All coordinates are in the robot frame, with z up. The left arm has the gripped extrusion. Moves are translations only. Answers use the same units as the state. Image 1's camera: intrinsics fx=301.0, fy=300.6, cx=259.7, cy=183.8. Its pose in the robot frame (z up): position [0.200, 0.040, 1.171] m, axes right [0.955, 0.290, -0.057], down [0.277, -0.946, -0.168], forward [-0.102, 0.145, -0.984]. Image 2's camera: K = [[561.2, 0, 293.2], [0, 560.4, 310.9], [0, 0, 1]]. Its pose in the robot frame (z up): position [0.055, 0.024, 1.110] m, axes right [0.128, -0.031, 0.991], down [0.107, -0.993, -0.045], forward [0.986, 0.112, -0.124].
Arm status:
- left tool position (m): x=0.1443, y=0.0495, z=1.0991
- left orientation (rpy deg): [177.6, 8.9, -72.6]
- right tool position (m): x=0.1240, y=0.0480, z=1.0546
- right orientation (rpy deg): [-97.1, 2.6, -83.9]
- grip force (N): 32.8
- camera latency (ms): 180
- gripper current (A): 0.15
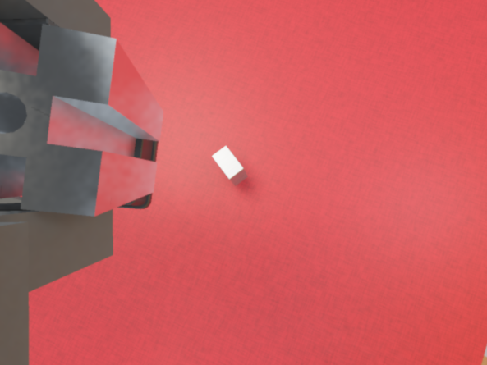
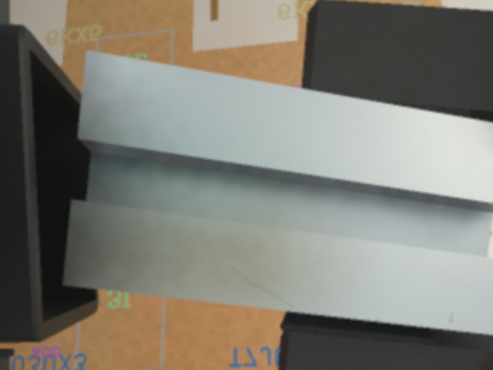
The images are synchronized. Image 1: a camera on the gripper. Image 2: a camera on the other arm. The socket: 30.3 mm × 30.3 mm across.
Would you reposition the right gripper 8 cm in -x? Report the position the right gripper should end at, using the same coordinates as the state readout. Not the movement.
x=0.0440, y=0.0480, z=1.0546

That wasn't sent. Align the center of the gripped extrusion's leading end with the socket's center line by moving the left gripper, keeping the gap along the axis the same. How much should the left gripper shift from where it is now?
x=-0.0076, y=-0.0049, z=0.0021
